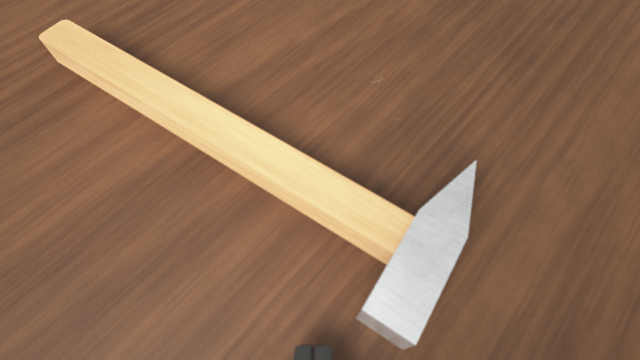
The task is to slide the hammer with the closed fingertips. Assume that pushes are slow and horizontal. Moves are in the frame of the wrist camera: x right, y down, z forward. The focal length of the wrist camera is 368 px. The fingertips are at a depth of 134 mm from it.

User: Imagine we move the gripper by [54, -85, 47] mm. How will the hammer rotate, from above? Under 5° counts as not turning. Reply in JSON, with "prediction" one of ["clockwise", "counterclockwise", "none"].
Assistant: {"prediction": "clockwise"}

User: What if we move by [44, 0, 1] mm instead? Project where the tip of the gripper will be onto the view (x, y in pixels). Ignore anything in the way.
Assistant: [432, 352]
